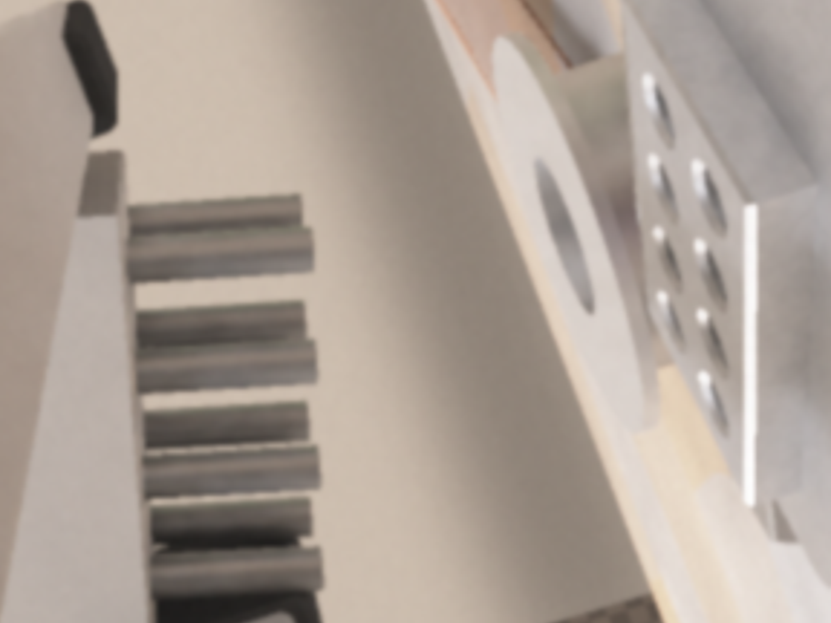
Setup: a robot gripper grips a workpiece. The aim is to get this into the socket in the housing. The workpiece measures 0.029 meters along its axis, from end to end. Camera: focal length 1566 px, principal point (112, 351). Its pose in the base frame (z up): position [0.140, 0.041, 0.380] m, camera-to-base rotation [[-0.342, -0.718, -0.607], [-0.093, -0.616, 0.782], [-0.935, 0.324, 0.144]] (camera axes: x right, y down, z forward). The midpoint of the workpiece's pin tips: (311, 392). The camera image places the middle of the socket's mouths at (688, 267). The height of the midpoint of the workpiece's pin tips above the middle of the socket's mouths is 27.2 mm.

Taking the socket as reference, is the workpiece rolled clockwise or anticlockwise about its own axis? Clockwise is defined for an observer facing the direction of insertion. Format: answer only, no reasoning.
anticlockwise
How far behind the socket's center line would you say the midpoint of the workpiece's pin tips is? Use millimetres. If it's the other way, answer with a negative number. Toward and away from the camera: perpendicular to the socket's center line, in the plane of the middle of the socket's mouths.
0
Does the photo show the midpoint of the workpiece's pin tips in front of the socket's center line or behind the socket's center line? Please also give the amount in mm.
0 mm
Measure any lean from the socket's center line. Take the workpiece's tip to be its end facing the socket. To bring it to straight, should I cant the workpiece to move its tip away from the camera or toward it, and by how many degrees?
Tip toward the camera, 7°
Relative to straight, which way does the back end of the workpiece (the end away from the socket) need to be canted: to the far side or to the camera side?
Far side
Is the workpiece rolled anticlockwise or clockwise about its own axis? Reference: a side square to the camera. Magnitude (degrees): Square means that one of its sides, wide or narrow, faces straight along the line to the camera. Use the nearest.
clockwise, 23°
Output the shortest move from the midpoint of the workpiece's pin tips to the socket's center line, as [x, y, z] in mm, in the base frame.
[-0.2, 0.1, 0.0]
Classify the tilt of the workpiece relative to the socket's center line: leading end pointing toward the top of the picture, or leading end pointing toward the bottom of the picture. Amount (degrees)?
down, 15°
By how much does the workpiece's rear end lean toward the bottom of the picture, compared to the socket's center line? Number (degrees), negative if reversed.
-15
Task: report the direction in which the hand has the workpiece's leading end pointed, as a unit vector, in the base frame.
[-0.27, -0.09, -0.96]
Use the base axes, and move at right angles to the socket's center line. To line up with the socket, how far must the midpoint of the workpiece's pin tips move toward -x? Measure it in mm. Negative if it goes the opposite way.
0
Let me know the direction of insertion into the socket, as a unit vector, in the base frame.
[0.00, 0.00, -1.00]
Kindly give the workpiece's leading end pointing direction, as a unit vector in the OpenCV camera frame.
[1.00, -0.06, -0.05]
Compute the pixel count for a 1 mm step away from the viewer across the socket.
3.1
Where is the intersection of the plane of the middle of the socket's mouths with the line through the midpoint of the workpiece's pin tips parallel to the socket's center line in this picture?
(688, 266)
